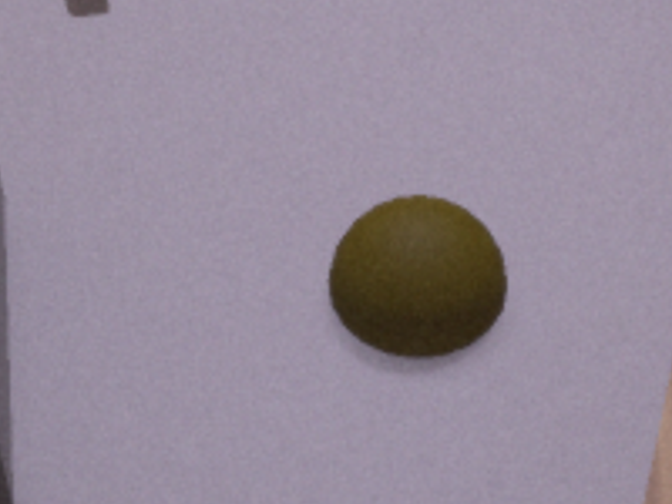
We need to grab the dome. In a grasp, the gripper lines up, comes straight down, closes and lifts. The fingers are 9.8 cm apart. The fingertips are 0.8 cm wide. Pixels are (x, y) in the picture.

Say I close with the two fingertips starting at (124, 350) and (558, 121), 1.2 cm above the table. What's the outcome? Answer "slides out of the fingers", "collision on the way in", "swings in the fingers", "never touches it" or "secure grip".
slides out of the fingers
